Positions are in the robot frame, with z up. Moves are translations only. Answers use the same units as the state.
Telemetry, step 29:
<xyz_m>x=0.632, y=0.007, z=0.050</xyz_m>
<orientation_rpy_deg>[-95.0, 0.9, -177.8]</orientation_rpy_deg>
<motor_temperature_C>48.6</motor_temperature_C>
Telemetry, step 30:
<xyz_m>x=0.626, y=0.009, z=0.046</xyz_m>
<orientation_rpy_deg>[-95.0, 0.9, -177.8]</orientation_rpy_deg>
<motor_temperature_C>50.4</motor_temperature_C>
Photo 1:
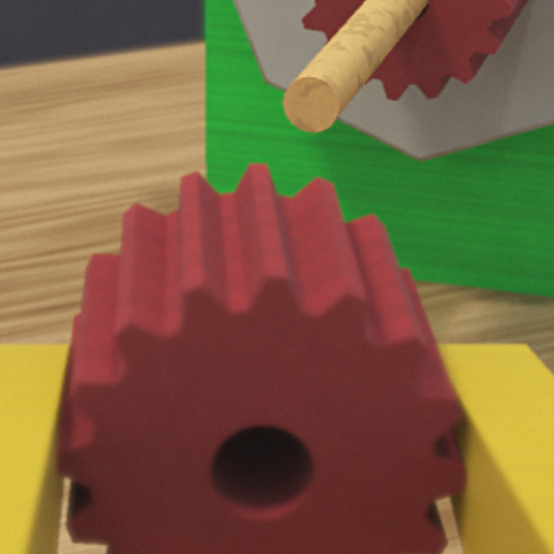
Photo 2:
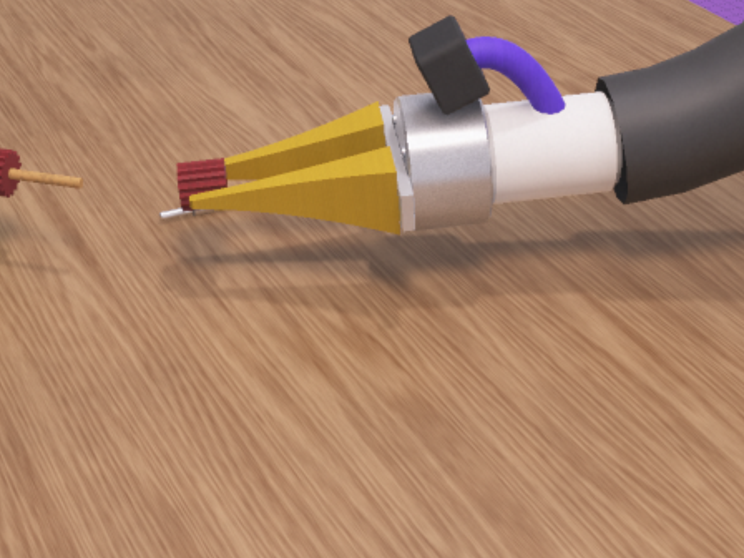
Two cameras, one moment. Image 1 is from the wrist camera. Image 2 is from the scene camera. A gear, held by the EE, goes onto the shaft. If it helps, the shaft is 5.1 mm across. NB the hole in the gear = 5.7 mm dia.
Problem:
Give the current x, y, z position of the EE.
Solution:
x=0.626, y=0.009, z=0.046
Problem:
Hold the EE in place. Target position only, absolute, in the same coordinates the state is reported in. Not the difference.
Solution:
x=0.626, y=0.009, z=0.046
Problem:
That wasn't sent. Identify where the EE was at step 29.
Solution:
x=0.632, y=0.007, z=0.050
